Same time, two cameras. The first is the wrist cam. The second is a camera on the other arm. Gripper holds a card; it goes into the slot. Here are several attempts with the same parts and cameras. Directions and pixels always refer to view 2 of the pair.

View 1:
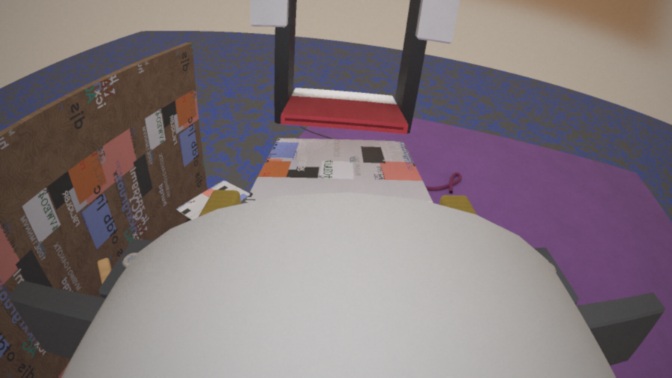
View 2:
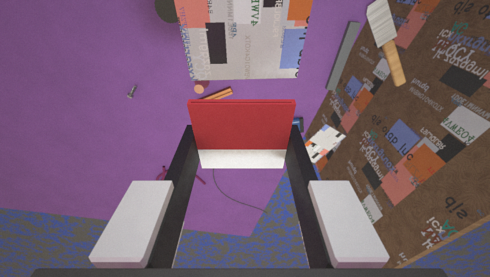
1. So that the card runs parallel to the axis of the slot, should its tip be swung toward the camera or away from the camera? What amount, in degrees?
Toward, 3 deg
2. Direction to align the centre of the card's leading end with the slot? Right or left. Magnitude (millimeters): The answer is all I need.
Left, 1.6 mm
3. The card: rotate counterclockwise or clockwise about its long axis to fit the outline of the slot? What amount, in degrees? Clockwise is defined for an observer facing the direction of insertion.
Clockwise, 3 deg
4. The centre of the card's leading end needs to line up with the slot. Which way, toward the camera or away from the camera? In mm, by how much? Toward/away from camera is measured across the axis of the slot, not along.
Toward, 3.9 mm

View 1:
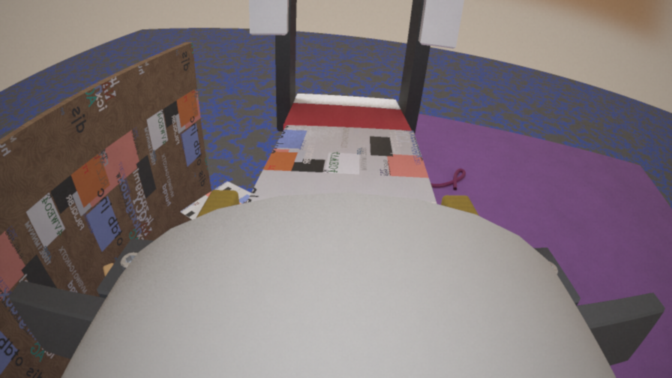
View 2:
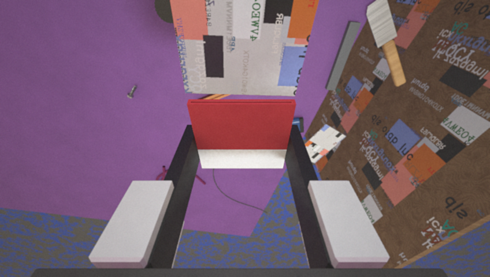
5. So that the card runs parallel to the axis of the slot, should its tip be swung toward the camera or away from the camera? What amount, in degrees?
Away, 1 deg
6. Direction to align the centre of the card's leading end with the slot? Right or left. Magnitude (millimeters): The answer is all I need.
Right, 0.2 mm
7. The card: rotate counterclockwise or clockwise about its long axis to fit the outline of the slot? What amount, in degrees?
Clockwise, 2 deg
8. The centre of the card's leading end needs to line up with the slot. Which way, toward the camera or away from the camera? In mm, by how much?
Away, 4.9 mm

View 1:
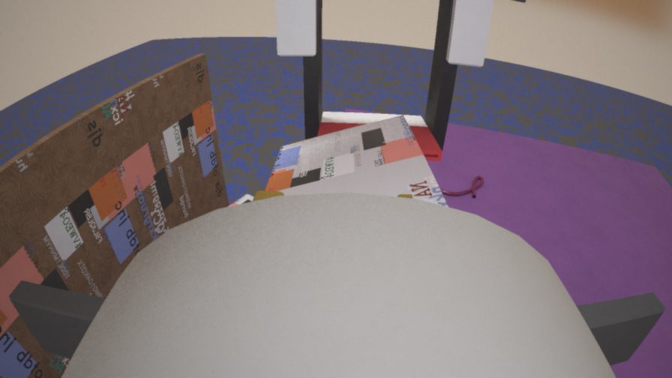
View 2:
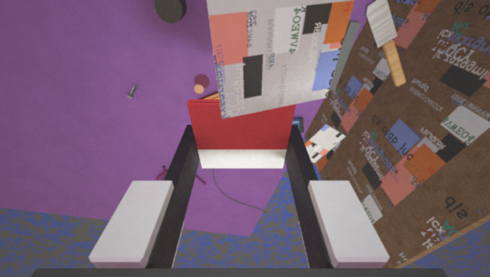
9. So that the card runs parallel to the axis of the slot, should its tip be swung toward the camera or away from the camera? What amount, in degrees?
Away, 1 deg
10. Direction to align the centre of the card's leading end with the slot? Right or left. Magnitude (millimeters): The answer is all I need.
Left, 18.0 mm
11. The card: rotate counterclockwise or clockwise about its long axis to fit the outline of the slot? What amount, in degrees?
Clockwise, 17 deg
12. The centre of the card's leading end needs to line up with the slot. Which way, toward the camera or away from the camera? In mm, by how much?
Away, 10.3 mm

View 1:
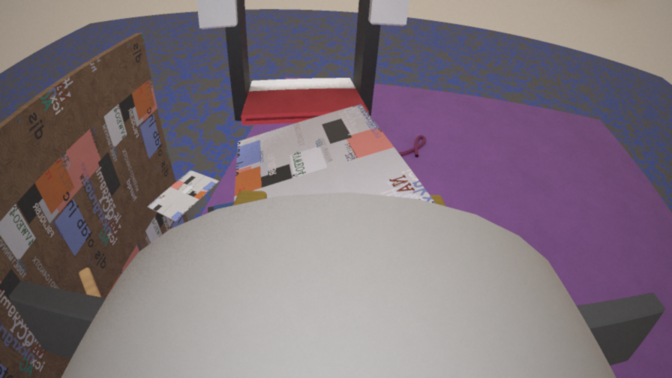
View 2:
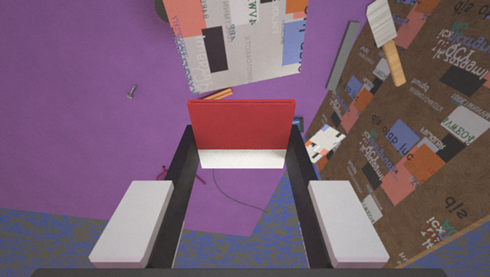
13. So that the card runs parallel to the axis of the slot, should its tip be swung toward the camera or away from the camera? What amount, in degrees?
0 deg
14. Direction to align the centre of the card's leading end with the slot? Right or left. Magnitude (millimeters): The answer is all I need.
Left, 3.0 mm
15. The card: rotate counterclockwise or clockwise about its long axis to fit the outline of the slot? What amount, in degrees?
Clockwise, 14 deg
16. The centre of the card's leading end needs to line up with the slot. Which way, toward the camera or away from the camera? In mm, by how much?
Away, 2.9 mm

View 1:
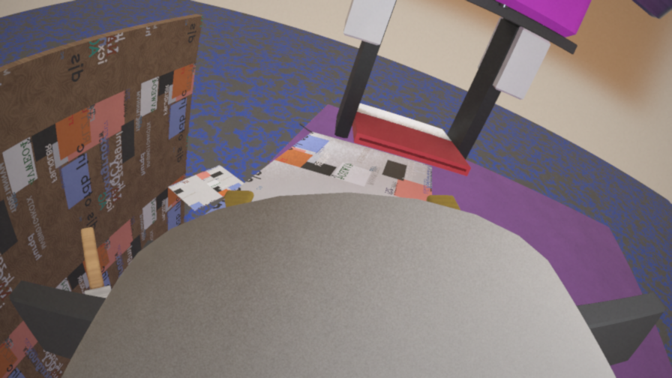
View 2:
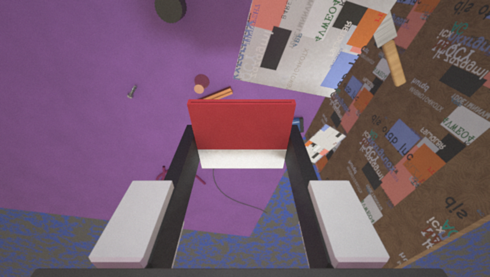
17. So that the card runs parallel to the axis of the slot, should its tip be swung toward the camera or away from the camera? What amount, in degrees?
0 deg
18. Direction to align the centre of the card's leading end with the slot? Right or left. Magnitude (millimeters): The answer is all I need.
Left, 22.0 mm
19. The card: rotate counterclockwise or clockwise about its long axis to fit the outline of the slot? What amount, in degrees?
Clockwise, 5 deg
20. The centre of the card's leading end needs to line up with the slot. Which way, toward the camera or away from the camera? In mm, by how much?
Toward, 2.5 mm
